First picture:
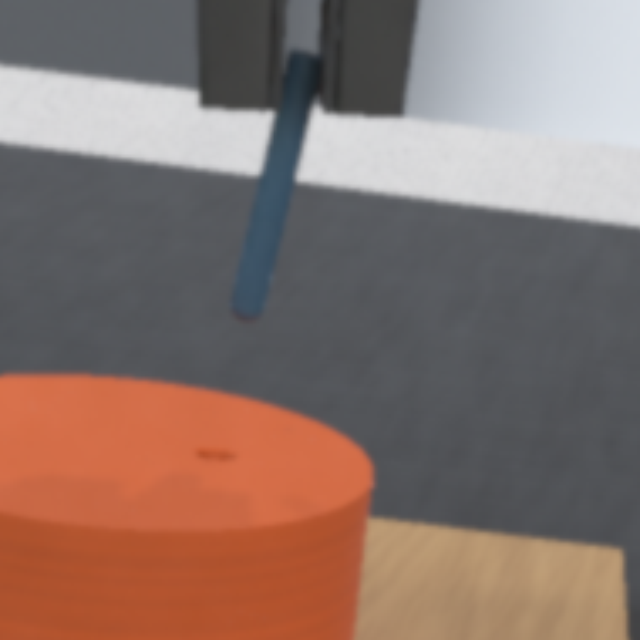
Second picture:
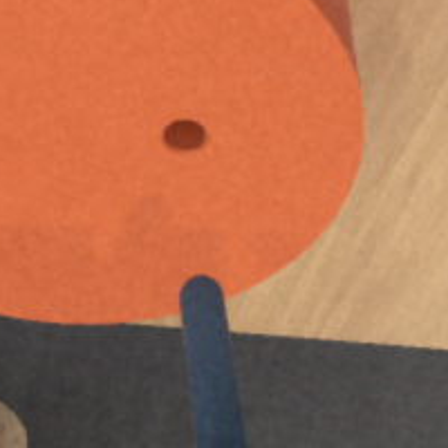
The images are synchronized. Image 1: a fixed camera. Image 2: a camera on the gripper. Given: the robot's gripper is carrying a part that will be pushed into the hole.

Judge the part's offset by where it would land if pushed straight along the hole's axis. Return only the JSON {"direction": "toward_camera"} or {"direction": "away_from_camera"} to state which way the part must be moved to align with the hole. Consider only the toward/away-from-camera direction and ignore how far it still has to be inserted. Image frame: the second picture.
{"direction": "toward_camera"}
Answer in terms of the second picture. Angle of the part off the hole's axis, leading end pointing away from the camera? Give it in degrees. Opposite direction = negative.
-0.6
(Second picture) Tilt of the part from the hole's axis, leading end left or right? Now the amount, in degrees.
Left, 7.7°
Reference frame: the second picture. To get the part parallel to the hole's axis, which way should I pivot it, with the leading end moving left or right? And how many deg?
Right, 7.7°
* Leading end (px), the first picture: (243, 320)
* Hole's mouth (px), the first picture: (215, 453)
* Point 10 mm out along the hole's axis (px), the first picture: (223, 375)
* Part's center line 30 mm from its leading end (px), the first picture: (301, 78)
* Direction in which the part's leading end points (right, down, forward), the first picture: [-0.23, 0.92, 0.32]
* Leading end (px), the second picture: (198, 279)
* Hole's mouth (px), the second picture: (185, 137)
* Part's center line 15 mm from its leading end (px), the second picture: (219, 425)
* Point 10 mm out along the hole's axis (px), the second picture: (182, 209)
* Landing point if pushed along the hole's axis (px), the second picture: (201, 147)
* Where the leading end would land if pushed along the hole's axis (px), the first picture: (230, 458)
